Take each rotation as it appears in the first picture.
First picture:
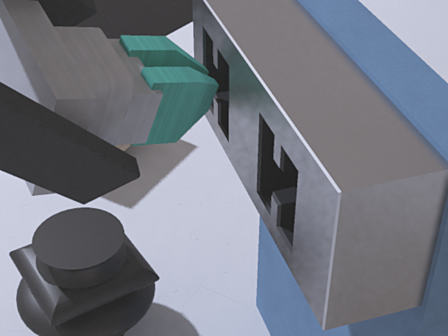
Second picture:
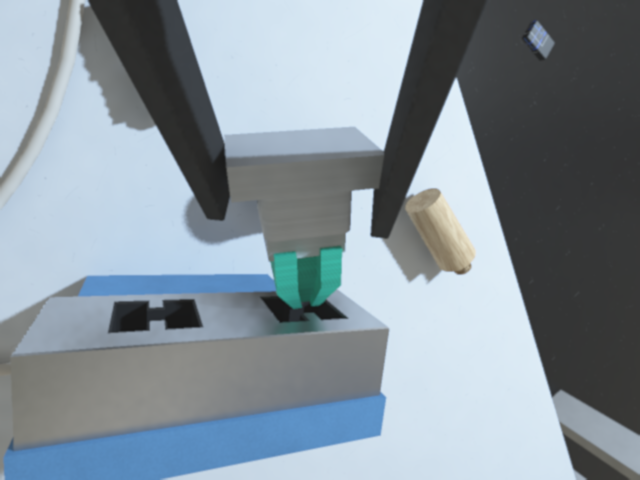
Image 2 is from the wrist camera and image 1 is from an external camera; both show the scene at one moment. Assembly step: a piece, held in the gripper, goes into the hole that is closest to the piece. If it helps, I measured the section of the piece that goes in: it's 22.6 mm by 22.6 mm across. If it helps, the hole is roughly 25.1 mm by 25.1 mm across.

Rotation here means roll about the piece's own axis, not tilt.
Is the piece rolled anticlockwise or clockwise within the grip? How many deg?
anticlockwise, 18 degrees
